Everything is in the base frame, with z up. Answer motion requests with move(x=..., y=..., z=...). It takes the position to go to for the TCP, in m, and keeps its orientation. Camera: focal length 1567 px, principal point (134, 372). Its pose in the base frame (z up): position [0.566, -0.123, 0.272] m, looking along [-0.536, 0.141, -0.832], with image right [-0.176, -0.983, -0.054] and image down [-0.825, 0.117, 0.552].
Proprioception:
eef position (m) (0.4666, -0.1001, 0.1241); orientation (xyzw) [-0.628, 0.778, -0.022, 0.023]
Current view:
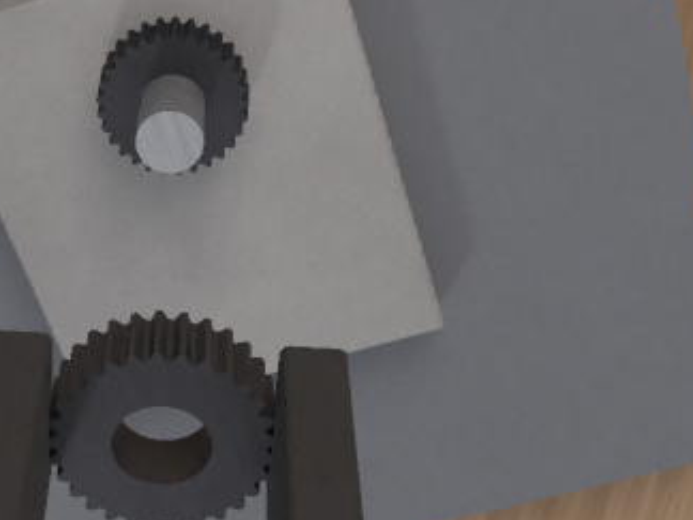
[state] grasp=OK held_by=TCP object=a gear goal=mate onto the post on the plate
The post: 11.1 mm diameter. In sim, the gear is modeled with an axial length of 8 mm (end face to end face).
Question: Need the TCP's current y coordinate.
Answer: -0.1001

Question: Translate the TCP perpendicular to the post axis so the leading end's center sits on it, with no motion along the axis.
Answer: move(x=0.4606, y=-0.0968, z=0.1241)
